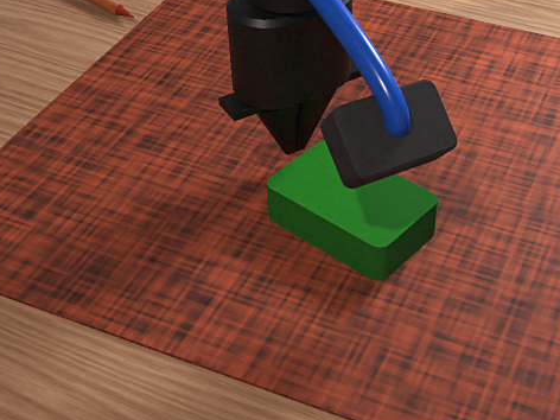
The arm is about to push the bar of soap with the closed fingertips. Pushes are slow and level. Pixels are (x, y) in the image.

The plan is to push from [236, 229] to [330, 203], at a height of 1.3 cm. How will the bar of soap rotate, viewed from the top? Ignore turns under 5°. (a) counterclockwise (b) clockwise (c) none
b
